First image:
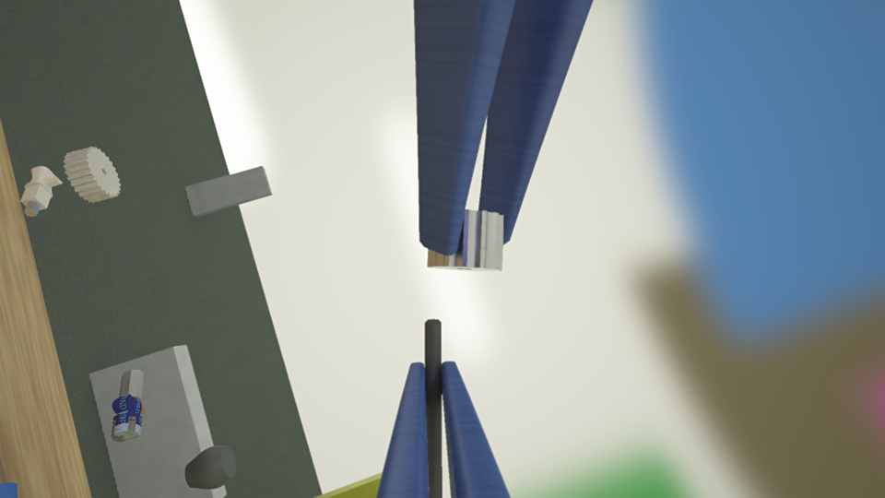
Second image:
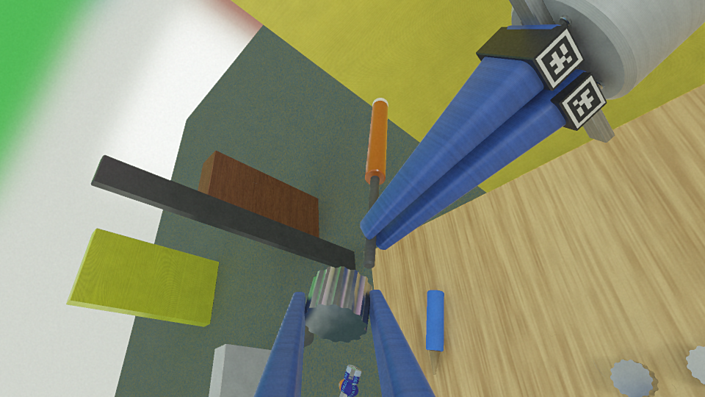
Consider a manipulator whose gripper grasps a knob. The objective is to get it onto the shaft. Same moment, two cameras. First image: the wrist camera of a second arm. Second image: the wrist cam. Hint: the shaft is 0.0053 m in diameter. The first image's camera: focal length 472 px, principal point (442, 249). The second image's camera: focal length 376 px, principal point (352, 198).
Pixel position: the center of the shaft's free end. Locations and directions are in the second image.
(368, 266)
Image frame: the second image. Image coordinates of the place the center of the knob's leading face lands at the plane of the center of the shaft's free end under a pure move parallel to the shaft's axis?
(346, 257)
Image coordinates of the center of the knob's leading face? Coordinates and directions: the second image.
(342, 286)
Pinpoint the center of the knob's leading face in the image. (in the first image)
(464, 269)
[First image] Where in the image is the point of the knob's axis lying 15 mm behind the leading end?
(466, 223)
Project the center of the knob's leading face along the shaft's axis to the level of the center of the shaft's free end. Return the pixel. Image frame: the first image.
(464, 317)
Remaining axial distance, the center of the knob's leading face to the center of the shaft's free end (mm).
15.6 mm
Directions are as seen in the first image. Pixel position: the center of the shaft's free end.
(433, 319)
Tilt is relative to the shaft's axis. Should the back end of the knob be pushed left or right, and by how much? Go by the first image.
Left, 3°
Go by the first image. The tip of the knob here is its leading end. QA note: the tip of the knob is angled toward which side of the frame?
Left
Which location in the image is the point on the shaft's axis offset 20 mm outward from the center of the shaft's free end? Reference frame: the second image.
(365, 304)
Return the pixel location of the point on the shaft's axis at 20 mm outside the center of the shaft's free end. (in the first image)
(432, 255)
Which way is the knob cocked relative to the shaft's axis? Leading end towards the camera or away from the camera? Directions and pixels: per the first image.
towards
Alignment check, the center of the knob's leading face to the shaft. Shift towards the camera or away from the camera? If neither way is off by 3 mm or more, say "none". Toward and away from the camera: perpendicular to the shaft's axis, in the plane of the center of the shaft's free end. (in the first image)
towards
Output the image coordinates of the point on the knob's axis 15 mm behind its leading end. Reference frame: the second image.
(335, 318)
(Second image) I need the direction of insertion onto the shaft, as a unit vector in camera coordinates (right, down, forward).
[0.09, -0.63, 0.77]
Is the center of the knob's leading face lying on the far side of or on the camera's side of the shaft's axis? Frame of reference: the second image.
camera's side
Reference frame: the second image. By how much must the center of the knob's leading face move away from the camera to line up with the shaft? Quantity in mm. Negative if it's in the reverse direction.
4.3
